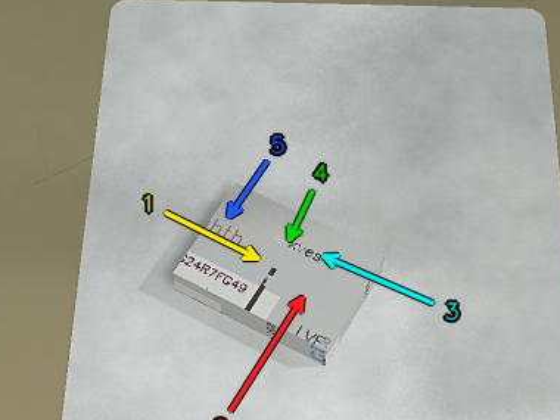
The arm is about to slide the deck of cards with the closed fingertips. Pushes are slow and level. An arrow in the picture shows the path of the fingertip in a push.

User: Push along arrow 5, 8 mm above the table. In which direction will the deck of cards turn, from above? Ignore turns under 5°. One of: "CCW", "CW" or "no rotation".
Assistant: CCW
